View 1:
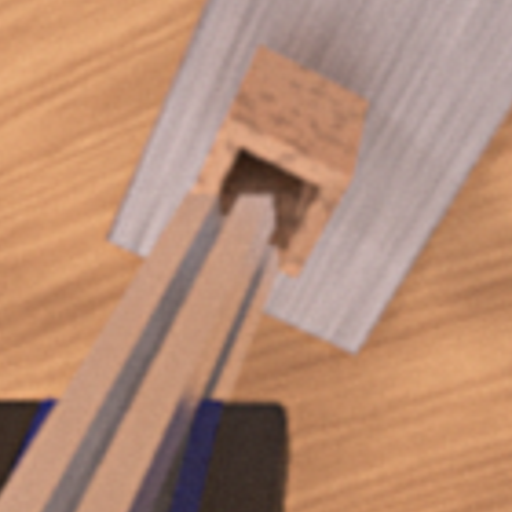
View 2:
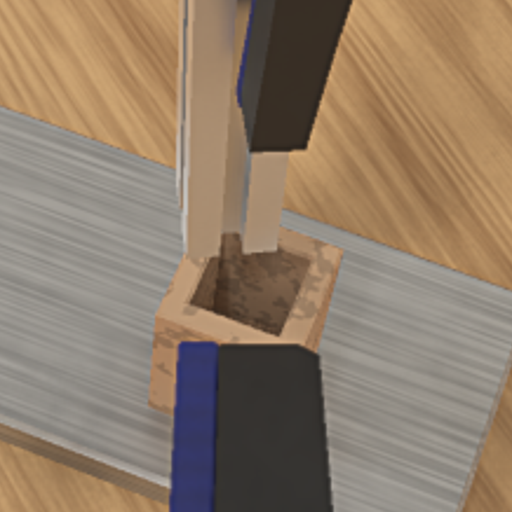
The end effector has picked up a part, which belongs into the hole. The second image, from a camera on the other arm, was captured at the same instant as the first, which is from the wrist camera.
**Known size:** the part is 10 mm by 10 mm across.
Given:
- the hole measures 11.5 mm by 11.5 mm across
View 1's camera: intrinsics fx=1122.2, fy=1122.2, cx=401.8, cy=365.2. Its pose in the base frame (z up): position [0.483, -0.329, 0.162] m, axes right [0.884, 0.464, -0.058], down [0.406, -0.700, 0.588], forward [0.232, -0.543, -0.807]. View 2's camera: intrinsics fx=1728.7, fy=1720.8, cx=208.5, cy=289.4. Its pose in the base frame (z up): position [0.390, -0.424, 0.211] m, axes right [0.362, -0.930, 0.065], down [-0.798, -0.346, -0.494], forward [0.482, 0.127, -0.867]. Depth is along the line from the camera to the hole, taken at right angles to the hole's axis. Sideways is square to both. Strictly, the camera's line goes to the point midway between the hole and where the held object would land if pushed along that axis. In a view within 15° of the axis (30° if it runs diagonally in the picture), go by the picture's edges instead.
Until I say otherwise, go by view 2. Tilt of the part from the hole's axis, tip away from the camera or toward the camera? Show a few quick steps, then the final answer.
Tip at [225, 215]
30 mm back along its center line: [236, 61]
If it were straight, that would be at [248, 49]
The difference has a component of 12.8 px toward the camera
At about 8.33 px/mm, that's 12.8 / 8.33 = 1.5 mm
Its tail end leans asin(1.5 / 30) = 3° that way, so its tip points away from the camera
Answer: Away
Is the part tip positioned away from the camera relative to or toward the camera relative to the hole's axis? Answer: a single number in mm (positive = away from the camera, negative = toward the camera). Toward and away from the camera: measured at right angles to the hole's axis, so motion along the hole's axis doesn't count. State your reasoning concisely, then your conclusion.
View 2: tip at [225, 215], hole at [251, 280]
View 1: tip at [233, 233], hole at [262, 202]
Let g be the gap along the axis, d the offset away from view 2's camera, and s the offset to the right in view 2
s ≈ -4.1 mm
In view 2 it looks 6.6 mm out along the axis: 0.51 g + 0.86 d + 0.02 s = 6.6
In view 1 it looks -2.1 mm across the axis (right is positive): 0.99 d + 0.1 s = -2.1
Solving: g = 16.0 mm, d = -1.7 mm
Answer: -1.7
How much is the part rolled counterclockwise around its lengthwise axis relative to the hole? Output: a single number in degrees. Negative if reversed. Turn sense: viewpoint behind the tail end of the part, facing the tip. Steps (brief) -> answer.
Across its tip, its midline runs from [180, 219] to [270, 211]
Matched to the hole, that would run from [183, 200] to [267, 230]
So it's rolled about 28° counterclockwise
Answer: 28
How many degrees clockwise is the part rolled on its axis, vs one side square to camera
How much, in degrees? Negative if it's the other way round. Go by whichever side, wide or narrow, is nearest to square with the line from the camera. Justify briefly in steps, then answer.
Across its tip, its midline runs from [180, 219] to [270, 211]
Square to the camera, that would run from [180, 212] to [270, 218]
So it's rolled about 11° counterclockwise
Answer: -11
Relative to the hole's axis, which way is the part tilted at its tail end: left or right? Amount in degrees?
2° left
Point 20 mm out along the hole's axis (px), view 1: [235, 283]
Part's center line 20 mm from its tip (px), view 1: [189, 322]
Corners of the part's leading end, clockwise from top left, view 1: [186, 192], [272, 196], [278, 273], [195, 269]
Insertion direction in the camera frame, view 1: [0.06, -0.59, 0.81]
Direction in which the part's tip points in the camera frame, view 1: [0.10, -0.55, 0.83]
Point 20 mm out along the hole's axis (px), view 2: [267, 189]
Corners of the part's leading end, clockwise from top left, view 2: [175, 180], [264, 173], [276, 250], [185, 259]
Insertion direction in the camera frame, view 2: [-0.07, 0.49, 0.87]
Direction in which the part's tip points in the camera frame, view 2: [-0.03, 0.45, 0.89]
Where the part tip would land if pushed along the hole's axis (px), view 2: [215, 286]
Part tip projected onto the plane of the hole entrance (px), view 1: [255, 172]
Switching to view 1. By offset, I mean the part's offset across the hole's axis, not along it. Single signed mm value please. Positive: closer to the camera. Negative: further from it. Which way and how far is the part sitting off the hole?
3.8
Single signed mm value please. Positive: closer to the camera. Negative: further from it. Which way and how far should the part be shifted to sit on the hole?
-3.8
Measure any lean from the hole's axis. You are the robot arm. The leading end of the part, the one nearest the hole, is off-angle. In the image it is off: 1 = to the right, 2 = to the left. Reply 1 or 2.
1
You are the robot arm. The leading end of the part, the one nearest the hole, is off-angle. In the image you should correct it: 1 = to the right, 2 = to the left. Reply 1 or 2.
2
